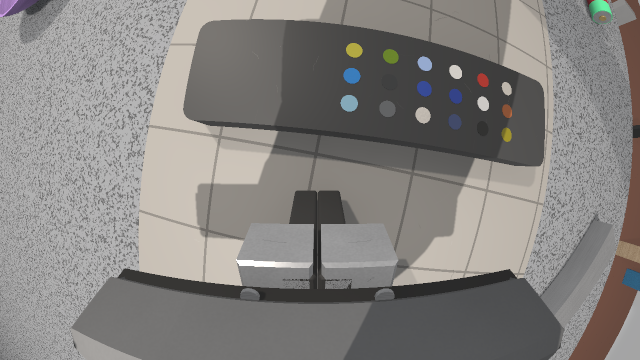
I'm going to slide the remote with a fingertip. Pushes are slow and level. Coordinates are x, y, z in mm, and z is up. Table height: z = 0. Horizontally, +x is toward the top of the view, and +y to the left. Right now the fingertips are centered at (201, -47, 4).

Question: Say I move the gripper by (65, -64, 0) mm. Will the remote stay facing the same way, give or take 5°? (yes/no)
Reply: no
